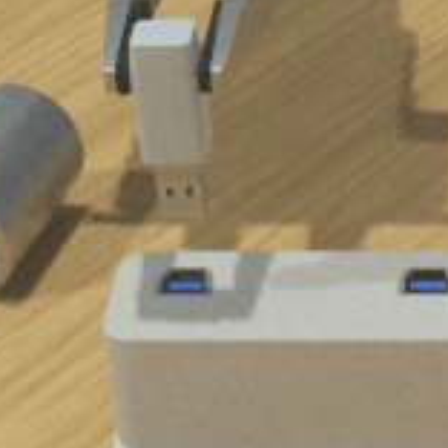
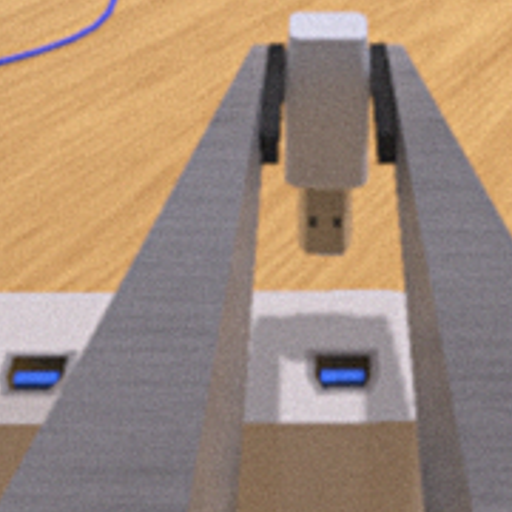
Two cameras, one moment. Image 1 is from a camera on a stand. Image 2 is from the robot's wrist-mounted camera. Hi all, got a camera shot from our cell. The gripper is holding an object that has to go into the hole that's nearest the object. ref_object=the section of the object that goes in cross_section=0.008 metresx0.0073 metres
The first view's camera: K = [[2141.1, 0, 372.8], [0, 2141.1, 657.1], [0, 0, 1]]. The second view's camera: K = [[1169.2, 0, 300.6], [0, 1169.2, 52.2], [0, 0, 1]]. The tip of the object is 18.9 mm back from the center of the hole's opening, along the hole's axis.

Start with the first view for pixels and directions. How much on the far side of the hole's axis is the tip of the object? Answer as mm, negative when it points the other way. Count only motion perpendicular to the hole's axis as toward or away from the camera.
-6
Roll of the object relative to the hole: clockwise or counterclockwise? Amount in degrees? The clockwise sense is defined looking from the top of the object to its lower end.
0°
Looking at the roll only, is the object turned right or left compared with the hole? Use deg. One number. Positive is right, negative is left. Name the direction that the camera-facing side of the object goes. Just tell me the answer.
0
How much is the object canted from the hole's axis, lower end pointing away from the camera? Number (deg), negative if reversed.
1
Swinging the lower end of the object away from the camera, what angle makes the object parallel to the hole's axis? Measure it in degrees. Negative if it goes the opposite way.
-1
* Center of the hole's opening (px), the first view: (185, 281)
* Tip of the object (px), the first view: (185, 209)
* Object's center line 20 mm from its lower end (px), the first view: (172, 109)
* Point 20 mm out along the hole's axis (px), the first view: (175, 187)
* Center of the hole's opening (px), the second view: (342, 371)
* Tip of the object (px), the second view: (324, 242)
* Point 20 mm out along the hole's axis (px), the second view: (342, 258)
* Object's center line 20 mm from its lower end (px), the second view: (326, 121)
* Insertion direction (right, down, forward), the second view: [0.01, 0.91, 0.41]
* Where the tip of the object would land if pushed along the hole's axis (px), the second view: (325, 346)
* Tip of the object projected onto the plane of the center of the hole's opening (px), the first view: (194, 298)
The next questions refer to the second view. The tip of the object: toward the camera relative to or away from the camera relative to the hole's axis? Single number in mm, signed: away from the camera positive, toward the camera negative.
6
